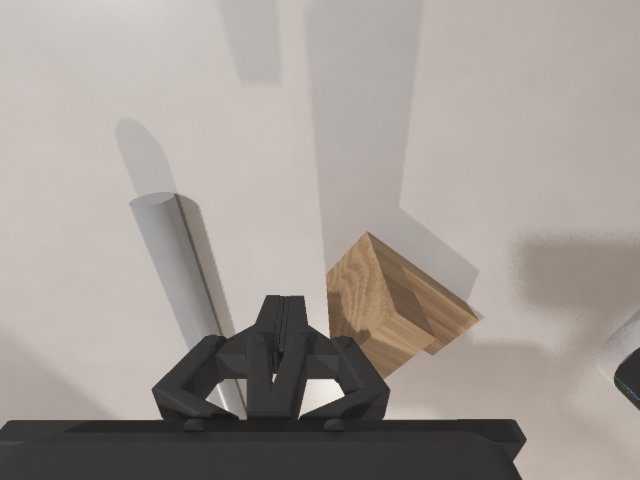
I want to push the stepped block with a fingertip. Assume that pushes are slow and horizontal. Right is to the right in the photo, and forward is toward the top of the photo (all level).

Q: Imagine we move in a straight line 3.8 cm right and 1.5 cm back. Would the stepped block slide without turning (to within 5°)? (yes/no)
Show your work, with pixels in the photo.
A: The push goes from [285, 306] to [369, 331].
In the photo, it goes mostly right.
The center of mass is at [390, 302]. Projected to the push's height, it's at [404, 340].
The push's line passes through the center of mass.
Pushing right, through the center of mass, slides it with almost no turn.
Answer: yes
